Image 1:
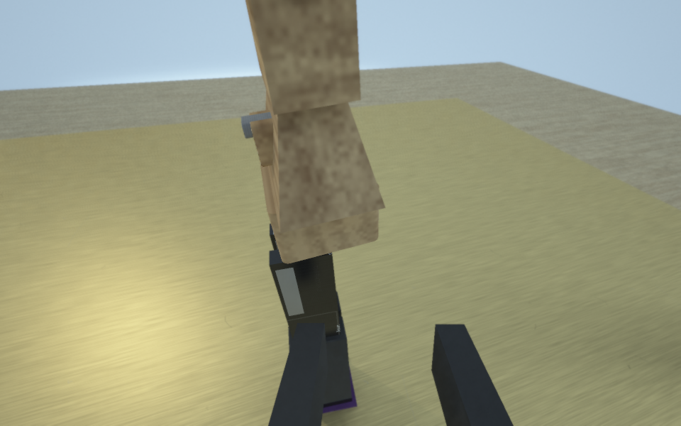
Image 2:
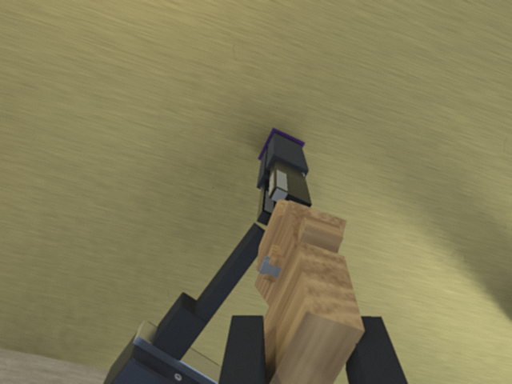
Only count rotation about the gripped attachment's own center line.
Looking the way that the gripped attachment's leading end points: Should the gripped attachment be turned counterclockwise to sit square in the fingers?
Yes

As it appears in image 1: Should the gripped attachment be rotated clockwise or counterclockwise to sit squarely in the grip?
Counterclockwise
